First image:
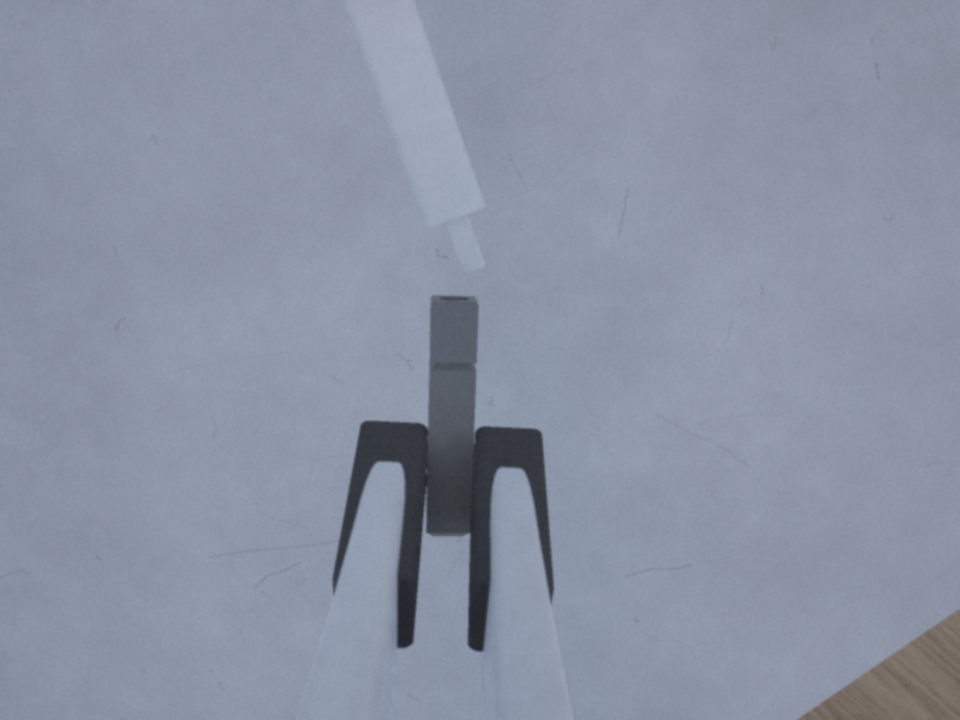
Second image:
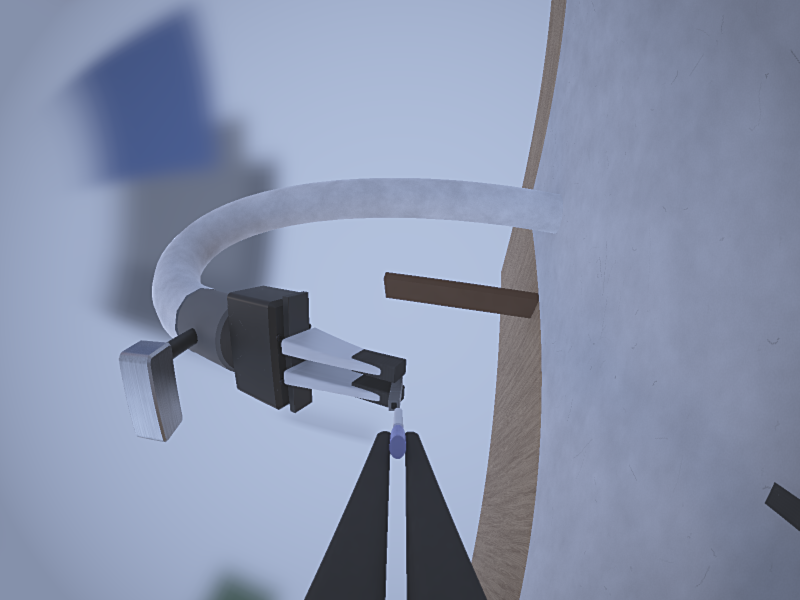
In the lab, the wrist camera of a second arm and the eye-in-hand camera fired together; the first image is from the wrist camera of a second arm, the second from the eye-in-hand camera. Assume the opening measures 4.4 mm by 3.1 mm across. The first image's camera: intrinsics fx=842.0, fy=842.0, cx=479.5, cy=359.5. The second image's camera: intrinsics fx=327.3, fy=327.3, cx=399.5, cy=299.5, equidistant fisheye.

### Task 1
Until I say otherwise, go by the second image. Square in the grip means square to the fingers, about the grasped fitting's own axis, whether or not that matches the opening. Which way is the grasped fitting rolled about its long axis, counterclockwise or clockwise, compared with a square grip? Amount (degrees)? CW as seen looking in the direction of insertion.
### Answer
Unclear from this view: somewhere between 10° clockwise and 22° counterclockwise. I'd look again from closer, or from another side.
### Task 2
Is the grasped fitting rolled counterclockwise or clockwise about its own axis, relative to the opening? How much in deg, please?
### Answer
Hard to tell from this view: probably between 14° clockwise and 19° counterclockwise. I'd look again from closer, or from another side.
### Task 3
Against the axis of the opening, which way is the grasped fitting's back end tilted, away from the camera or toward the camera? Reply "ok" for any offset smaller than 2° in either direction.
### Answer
Toward
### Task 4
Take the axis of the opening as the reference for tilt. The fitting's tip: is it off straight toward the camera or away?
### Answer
Away, by 22°.
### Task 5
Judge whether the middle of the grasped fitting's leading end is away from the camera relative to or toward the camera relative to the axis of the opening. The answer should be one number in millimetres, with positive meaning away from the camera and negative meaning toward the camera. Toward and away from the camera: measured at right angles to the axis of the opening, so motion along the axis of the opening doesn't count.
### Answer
3
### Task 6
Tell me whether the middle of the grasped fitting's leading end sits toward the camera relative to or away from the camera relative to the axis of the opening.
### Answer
Away
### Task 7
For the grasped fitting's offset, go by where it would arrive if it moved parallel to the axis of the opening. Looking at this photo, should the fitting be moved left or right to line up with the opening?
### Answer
It should be moved left.
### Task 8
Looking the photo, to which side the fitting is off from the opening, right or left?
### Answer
Right
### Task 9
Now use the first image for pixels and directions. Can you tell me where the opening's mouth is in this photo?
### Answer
[454, 298]
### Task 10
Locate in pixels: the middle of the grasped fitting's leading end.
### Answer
[473, 269]
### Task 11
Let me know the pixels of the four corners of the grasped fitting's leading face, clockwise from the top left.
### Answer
[461, 273], [485, 264], [485, 266], [462, 274]
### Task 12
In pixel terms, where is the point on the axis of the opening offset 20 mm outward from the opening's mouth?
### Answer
[458, 165]
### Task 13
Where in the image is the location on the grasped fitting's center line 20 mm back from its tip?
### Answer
[429, 144]
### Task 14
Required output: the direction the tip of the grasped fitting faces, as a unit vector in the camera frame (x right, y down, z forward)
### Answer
[0.33, 0.92, 0.20]
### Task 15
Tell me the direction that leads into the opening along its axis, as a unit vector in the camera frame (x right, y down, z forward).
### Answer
[-0.04, 0.97, 0.25]
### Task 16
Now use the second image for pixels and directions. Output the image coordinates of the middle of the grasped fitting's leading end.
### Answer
[398, 414]
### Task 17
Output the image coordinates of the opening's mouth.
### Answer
[393, 405]
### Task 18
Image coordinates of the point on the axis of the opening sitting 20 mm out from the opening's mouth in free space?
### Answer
[390, 426]
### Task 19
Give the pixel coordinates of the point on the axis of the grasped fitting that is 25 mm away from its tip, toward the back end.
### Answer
[398, 424]
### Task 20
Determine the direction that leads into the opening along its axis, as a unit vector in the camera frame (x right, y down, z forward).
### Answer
[0.06, -0.20, 0.98]
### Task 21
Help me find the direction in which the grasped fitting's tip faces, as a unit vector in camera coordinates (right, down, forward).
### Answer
[0.00, 0.17, 0.98]
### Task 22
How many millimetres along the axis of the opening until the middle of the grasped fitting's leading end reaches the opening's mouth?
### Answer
4 mm
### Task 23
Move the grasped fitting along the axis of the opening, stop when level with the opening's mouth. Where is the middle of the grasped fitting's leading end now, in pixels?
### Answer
[398, 410]
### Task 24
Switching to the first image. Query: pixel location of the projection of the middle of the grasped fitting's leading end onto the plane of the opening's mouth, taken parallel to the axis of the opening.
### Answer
[472, 295]
